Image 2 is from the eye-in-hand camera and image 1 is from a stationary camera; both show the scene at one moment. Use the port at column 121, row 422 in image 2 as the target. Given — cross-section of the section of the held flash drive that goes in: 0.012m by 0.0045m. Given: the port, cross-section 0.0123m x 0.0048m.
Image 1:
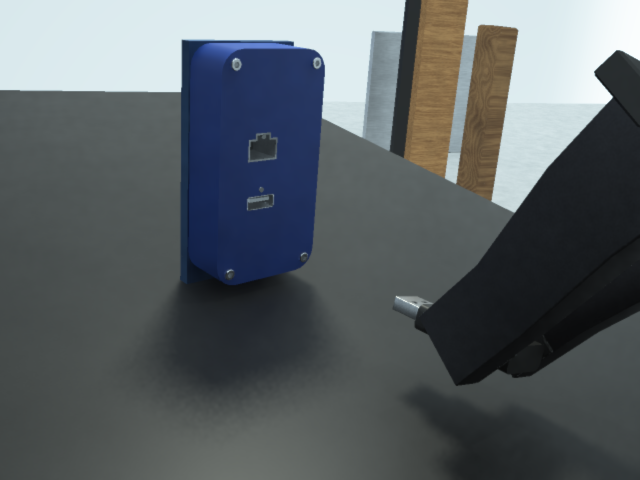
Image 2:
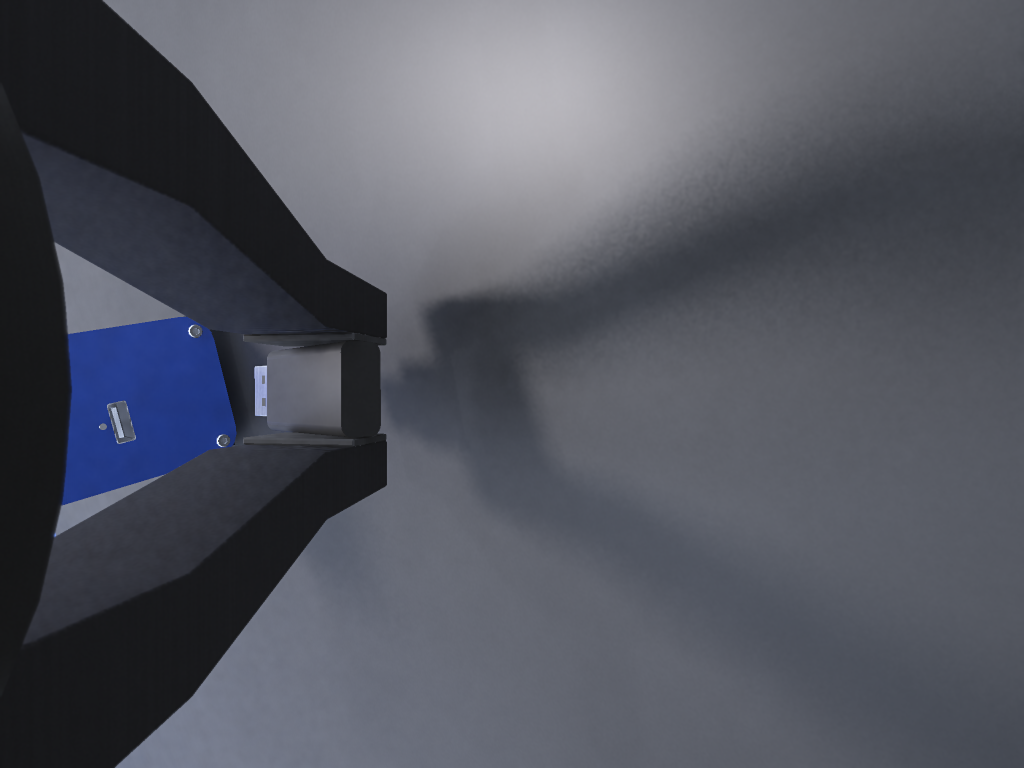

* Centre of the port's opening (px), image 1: [260, 202]
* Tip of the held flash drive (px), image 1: [405, 302]
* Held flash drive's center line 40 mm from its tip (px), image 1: [505, 349]
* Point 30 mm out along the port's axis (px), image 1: [308, 223]
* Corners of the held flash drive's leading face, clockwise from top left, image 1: [395, 296], [417, 296], [414, 308], [391, 309]
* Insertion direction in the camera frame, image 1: [-0.64, -0.30, 0.71]
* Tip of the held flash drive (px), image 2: [263, 391]
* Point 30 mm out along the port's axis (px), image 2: [148, 425]
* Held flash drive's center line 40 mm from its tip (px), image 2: [342, 389]
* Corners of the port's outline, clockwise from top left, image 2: [107, 405], [124, 401], [135, 438], [118, 443]
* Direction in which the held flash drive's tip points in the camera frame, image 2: [-0.68, 0.01, 0.73]
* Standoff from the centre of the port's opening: 75.3 mm
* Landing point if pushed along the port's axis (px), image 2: [170, 391]
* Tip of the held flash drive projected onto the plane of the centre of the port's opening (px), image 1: [270, 237]

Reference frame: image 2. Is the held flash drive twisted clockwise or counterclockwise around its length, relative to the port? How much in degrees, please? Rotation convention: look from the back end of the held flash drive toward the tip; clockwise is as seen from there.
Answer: Clockwise, 14°

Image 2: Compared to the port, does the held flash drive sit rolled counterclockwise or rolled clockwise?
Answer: Clockwise

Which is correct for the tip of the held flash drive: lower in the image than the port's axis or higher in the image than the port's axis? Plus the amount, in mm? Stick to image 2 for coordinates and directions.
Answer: Higher, 9.6 mm

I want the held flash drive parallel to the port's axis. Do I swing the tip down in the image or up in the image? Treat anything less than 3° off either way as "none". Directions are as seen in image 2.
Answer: none

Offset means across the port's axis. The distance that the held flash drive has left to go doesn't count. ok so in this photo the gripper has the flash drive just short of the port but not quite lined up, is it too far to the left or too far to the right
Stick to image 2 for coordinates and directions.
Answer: too far to the right

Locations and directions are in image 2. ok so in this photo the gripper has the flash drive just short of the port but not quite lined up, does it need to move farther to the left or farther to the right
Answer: farther to the left
